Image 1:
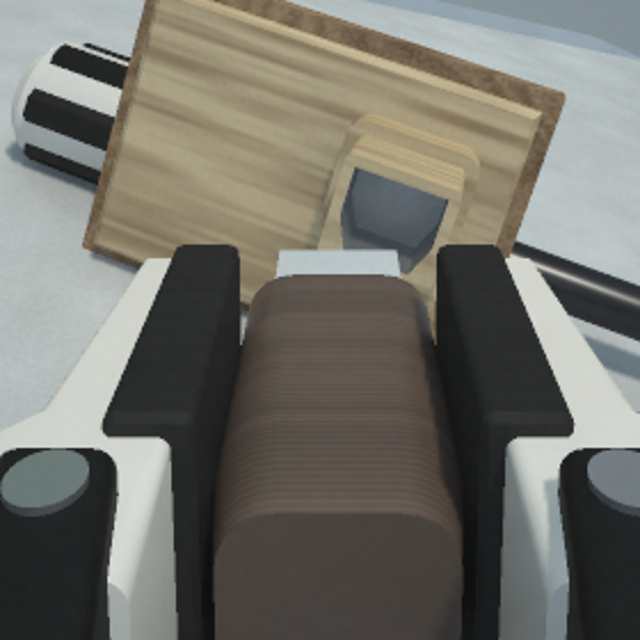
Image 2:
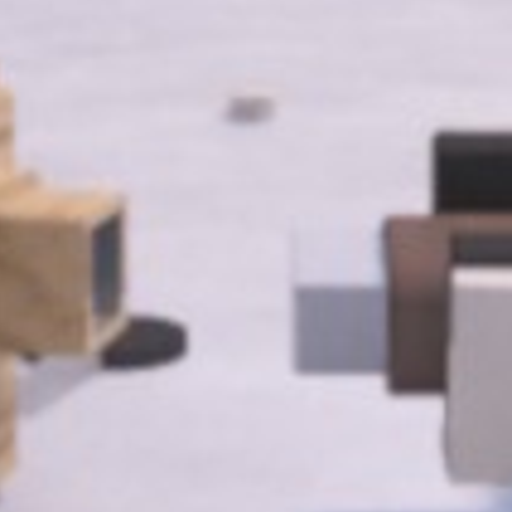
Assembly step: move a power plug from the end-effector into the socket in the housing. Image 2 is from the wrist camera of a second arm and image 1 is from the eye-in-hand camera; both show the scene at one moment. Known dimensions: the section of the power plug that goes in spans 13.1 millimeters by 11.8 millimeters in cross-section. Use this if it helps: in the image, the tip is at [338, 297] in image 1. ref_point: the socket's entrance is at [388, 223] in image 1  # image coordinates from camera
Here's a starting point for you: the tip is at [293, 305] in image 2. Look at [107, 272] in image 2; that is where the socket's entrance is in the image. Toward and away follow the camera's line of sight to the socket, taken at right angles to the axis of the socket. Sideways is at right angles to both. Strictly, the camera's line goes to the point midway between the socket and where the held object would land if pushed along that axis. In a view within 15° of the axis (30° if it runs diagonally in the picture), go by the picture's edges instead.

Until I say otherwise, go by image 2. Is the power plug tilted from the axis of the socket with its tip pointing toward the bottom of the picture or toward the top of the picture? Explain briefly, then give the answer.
Tip at [293, 305]
10 mm back along its center line: [387, 304]
If it were straight, that would be at [386, 309]
The difference has a component of 5.1 px toward the top of the picture
At about 9.58 px/mm, that's 5.1 / 9.58 = 0.5 mm
Its rear end leans asin(0.5 / 10) = 3° that way, so its tip points toward the bottom of the picture
Final answer: down
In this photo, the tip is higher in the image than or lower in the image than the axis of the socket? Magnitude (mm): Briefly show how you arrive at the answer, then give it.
Tip at [293, 305], socket at [107, 272]
Gap along the axis ≈ 21.1 mm
Pushed straight in, it lands at [101, 295]
Its miss has a component of 22.7 px toward the bottom of the picture
Scale that way ≈ 9.31 px/mm
Offset = 22.7 / 9.31 = 2.4 mm
Final answer: lower, 2.4 mm
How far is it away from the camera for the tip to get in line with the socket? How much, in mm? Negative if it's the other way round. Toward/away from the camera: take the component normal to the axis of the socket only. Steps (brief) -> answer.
Image 2: tip at [293, 305], socket at [107, 272]
Image 1: tip at [338, 297], socket at [388, 223]
Let g be the gap along the axis, d the offset away from image 2's camera, and s the offset downward in image 2
s ≈ 2.4 mm
In image 2 it looks 19.8 mm out along the axis: 0.96 g + 0.27 d = 19.8
In image 1 it looks -2.3 mm across the axis (right is positive): 0.98 d - 0.18 s = -2.3
Solving: g = 21.2 mm, d = -1.9 mm
Final answer: 1.9
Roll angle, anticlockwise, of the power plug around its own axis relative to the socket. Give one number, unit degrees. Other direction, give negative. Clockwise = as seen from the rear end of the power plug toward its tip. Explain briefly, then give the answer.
Across its tip, its midline runs from [292, 255] to [293, 353]
Matched to the socket, that would run from [292, 249] to [293, 359]
So it's rolled about 17° anticlockwise
Final answer: 17
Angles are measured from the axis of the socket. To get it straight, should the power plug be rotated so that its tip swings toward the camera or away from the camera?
Away from the camera
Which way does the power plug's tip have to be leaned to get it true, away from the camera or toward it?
Away
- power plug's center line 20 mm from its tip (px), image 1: [338, 406]
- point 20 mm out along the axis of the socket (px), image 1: [364, 286]
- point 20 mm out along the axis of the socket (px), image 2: [287, 281]
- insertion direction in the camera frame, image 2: [-0.98, -0.03, 0.21]
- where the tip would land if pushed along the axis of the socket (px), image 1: [367, 230]
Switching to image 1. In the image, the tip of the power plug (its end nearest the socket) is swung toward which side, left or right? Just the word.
left
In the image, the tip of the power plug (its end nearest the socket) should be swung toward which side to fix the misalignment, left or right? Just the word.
right
